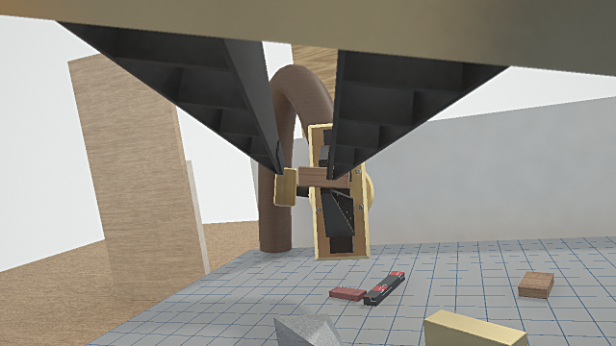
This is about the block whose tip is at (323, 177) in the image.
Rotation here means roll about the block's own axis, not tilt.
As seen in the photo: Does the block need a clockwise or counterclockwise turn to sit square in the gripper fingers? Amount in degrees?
Counterclockwise, 6 deg
